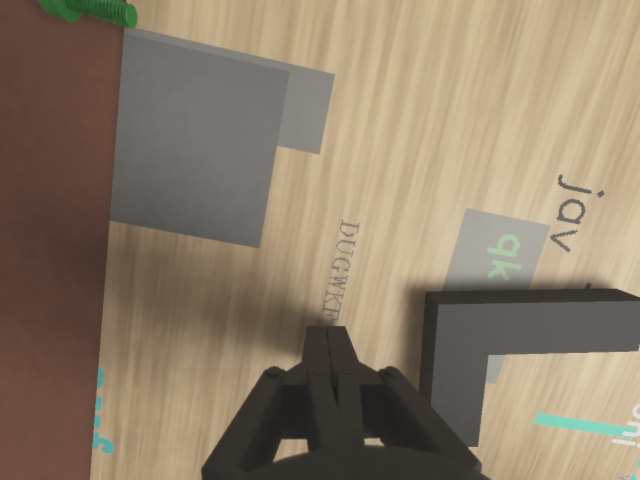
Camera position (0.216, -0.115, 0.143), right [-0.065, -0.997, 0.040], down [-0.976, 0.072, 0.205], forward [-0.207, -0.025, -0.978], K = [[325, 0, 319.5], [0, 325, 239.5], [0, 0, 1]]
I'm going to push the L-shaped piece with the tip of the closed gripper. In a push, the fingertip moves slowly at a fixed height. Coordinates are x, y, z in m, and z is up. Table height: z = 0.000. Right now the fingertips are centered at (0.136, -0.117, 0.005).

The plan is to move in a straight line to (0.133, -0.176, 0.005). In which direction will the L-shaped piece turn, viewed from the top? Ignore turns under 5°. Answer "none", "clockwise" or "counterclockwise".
none

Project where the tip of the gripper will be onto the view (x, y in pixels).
(448, 343)

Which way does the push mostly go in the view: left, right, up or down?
right

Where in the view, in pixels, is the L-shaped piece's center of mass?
(501, 345)

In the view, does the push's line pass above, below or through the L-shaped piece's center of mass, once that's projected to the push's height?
Through it

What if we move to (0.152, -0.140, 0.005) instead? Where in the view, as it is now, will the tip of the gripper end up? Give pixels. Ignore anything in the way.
(371, 311)
